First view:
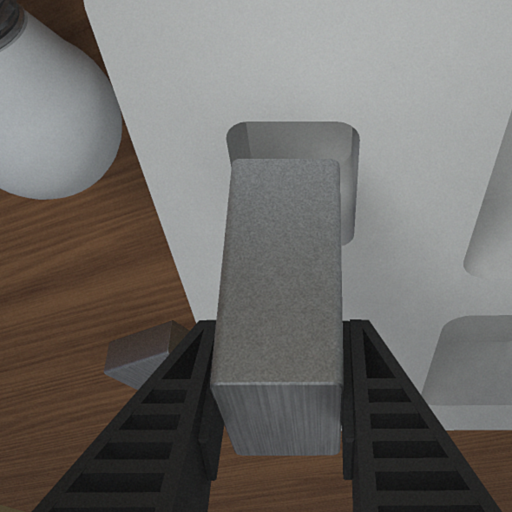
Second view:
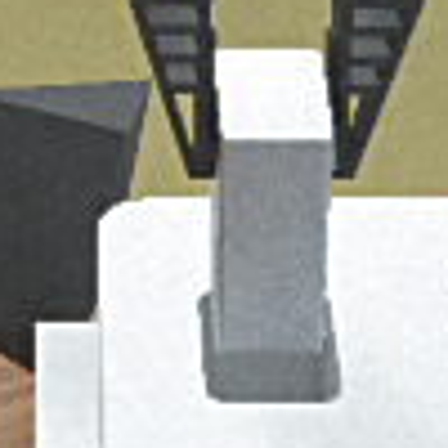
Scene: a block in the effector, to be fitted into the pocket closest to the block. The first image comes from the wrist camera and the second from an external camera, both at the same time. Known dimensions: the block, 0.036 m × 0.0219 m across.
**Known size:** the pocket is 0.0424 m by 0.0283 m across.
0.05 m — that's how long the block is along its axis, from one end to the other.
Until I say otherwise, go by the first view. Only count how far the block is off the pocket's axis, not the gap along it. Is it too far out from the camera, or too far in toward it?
Too far in toward the camera, 1.8 mm.

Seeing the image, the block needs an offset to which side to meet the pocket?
The right

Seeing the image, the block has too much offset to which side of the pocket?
The left

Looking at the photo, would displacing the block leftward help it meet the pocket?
No
